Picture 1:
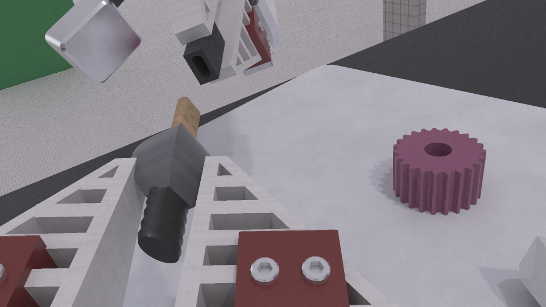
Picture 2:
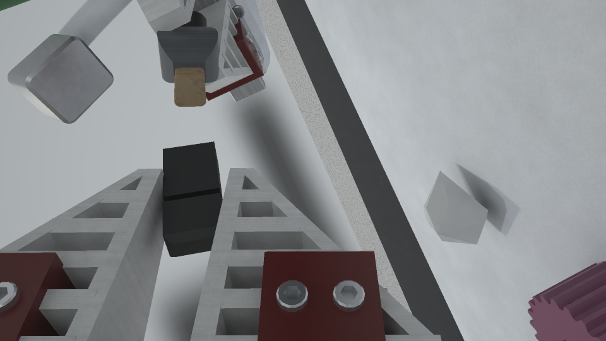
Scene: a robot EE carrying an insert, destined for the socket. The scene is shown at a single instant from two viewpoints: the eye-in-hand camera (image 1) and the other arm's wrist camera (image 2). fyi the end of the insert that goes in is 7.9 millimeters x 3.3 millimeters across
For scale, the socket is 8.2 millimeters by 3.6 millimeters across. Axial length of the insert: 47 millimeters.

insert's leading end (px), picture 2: [190, 101]
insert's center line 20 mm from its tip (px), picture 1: [178, 156]
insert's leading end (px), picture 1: [189, 107]
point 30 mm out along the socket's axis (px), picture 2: [187, 84]
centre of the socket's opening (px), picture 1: [201, 67]
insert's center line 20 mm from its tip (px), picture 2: [189, 61]

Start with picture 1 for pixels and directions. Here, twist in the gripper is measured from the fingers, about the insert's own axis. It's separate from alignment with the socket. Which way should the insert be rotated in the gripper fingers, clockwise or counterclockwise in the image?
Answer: Clockwise

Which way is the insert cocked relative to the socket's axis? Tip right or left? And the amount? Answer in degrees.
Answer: 1° left
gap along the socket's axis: 1.94 cm

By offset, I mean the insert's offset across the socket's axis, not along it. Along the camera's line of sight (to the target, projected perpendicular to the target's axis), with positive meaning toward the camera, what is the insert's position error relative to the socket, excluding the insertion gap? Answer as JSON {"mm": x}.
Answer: {"mm": -1.5}

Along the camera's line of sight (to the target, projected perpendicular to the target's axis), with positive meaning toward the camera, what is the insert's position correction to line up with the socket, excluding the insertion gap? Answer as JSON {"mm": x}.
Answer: {"mm": 1.5}

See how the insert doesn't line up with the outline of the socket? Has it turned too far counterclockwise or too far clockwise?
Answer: counterclockwise

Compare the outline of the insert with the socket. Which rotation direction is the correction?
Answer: Clockwise
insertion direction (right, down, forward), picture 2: [0.21, 0.68, -0.71]
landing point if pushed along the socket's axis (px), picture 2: [193, 150]

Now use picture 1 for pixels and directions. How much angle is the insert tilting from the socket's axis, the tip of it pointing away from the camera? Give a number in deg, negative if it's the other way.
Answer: -1
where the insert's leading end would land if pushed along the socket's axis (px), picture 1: [198, 70]
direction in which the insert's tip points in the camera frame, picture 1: [-0.02, -0.69, 0.73]
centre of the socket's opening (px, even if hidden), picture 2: [191, 156]
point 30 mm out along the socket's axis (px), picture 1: [187, 127]

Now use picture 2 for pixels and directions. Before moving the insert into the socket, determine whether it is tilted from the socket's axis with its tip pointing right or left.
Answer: left

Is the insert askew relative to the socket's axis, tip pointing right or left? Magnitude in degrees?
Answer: 2° left
